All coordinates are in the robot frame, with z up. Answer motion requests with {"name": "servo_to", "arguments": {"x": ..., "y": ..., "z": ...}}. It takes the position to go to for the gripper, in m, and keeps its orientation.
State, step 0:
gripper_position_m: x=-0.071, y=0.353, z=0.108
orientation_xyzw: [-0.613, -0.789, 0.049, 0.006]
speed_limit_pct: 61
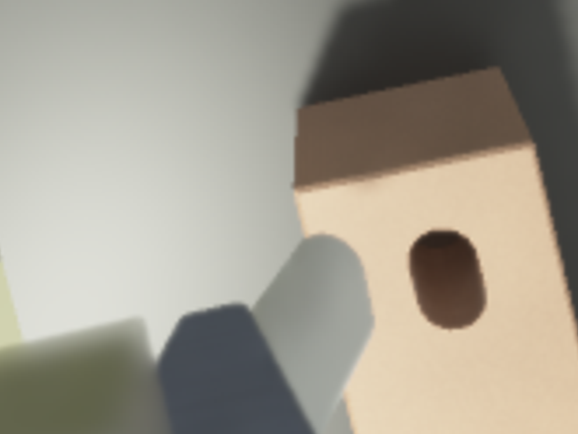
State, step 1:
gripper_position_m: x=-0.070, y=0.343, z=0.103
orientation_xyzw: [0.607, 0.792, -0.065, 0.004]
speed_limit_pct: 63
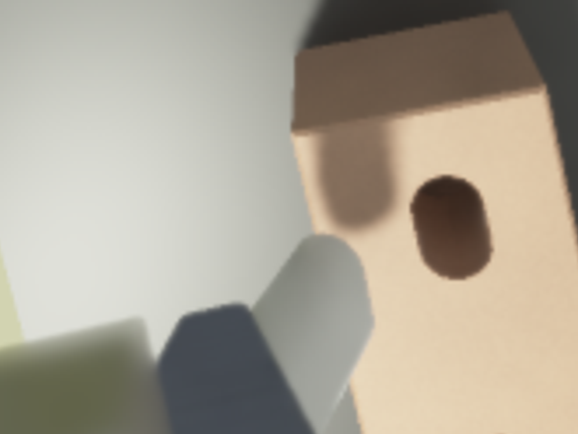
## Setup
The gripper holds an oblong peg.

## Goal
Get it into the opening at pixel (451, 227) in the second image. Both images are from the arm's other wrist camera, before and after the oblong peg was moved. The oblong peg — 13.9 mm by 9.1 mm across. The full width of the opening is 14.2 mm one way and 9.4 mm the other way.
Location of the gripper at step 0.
x=-0.071, y=0.353, z=0.108

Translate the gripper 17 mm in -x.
{"name": "servo_to", "arguments": {"x": -0.087, "y": 0.343, "z": 0.103}}

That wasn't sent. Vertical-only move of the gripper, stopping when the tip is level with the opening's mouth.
{"name": "servo_to", "arguments": {"x": -0.070, "y": 0.343, "z": 0.093}}
